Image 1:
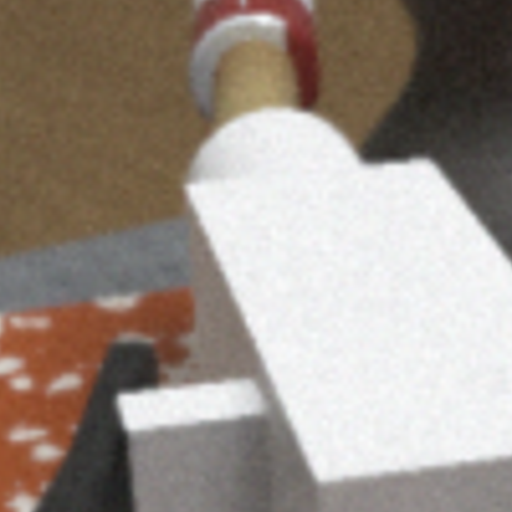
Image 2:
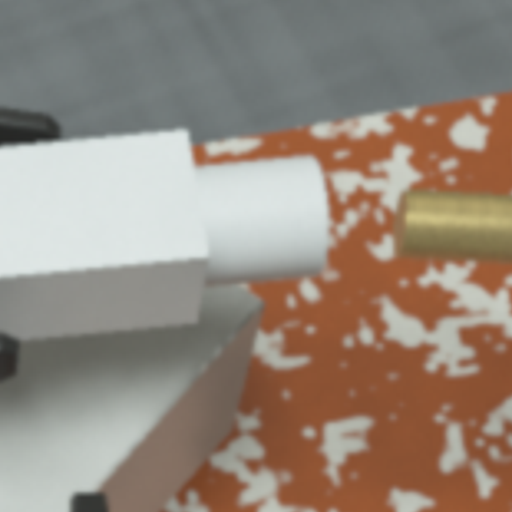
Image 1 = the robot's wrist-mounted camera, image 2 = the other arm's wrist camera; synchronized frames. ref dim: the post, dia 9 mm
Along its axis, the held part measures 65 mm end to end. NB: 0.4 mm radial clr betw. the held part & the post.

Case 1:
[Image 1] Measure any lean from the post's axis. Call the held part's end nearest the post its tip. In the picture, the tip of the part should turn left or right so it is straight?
right

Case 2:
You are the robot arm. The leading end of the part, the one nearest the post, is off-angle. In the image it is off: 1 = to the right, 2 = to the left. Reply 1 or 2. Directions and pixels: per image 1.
2

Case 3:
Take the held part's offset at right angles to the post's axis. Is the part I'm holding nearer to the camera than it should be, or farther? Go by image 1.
It's nearer than it should be.

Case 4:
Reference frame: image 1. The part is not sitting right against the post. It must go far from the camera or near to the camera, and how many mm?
Far from the camera, by 2.4 mm.

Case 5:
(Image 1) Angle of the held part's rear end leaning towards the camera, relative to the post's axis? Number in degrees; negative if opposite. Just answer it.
0

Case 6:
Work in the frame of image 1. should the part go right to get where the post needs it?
no

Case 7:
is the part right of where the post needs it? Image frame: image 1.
yes
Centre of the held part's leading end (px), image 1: x=273, y=195
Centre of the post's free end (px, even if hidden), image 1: x=258, y=176
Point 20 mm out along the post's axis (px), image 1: x=260, y=258
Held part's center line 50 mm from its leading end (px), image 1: x=420, y=462
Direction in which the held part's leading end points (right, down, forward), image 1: [-0.27, -0.46, 0.85]
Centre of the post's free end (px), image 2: x=399, y=223
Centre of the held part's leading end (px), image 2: x=314, y=216
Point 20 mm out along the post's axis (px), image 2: x=249, y=215
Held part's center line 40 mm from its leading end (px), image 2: x=14, y=245
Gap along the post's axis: 11.7 mm
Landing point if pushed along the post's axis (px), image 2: x=404, y=221
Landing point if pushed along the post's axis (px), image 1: x=271, y=150
